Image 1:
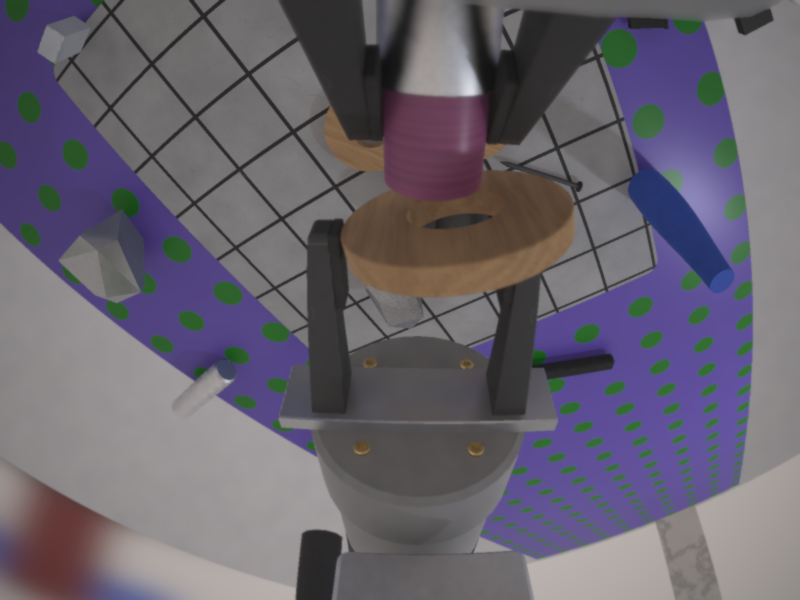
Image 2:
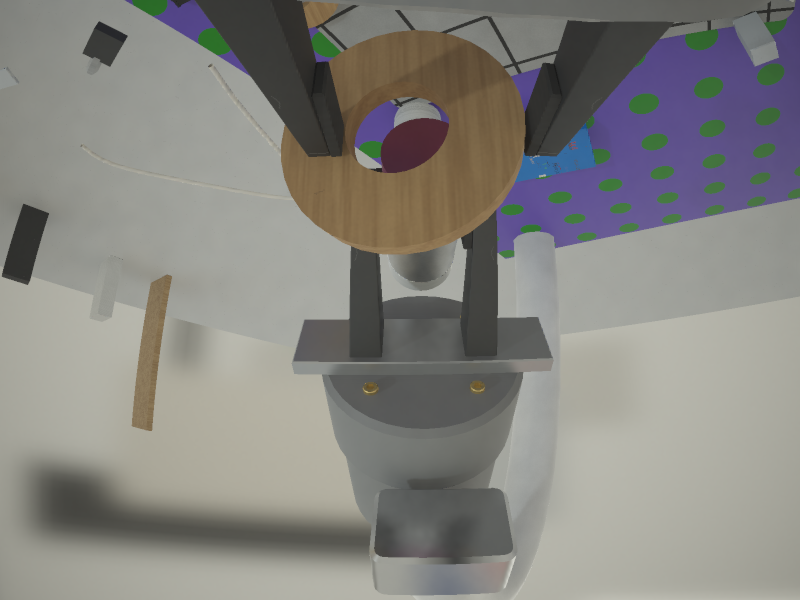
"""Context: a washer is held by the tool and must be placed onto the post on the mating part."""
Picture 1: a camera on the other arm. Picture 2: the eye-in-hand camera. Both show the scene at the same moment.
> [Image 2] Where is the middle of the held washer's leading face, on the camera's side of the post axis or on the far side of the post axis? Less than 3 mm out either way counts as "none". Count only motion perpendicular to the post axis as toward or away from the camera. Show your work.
Image 2: leading end at (402, 138), post at (425, 152)
Image 1: leading end at (455, 207), post at (432, 177)
Let g be the gap along the axis, d the offset away from image 2's camera, and s the offset to the right in image 2
s ≈ -5.4 mm
In image 2 it looks 2.9 mm out along the axis: 0.58 g + 0.81 d + 0.03 s = 2.9
In image 1 it looks 6.7 mm out along the axis: 0.9 g - 0.44 d + 0.04 s = 6.7
Solving: g = 7.1 mm, d = -1.3 mm
Answer: none
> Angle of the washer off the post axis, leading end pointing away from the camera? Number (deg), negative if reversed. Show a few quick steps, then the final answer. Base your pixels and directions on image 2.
Leading end at (402, 138)
10 mm back along its center line: (391, 116)
If it were straight, that would be at (401, 110)
The difference has a component of 5.5 px towards the camera
At about 3.56 px/mm, that's 5.5 / 3.56 = 1.5 mm
Its rear end leans asin(1.5 / 10) = 9° that way, so its leading end points away from the camera
Answer: 9
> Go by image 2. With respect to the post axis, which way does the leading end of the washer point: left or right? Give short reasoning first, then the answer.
Leading end at (402, 138)
10 mm back along its center line: (391, 116)
If it were straight, that would be at (401, 110)
The difference has a component of 9.8 px left
At about 4.81 px/mm, that's 9.8 / 4.81 = 2.0 mm
Its rear end leans asin(2.0 / 10) = 12° that way, so its leading end points right
Answer: Right
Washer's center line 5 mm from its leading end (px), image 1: (458, 226)
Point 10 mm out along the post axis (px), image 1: (430, 215)
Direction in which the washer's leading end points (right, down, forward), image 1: [-0.20, -0.83, -0.52]
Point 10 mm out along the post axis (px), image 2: (426, 126)
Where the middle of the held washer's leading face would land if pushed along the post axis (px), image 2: (403, 156)
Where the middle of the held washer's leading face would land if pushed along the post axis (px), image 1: (457, 180)
